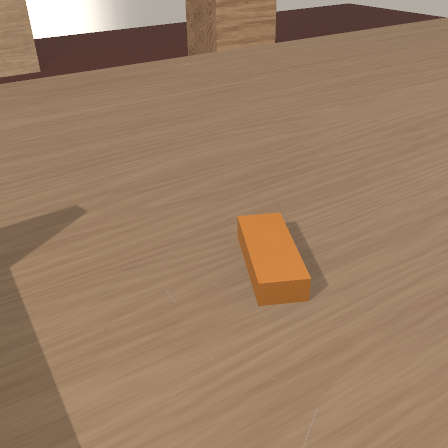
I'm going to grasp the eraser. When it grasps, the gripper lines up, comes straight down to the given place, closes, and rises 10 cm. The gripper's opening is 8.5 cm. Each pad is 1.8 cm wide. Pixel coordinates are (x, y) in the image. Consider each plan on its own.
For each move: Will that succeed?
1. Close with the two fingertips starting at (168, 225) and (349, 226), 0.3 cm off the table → Yes
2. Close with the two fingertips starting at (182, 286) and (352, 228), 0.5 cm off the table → Yes
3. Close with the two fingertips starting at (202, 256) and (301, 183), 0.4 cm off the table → No
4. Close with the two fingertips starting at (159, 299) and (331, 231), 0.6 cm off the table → Yes
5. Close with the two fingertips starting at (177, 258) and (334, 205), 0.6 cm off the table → Yes
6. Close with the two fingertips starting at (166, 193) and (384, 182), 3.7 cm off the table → No
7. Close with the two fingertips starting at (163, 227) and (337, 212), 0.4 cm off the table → Yes
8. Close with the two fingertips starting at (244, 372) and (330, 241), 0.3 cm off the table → No
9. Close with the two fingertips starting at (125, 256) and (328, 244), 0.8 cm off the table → Yes
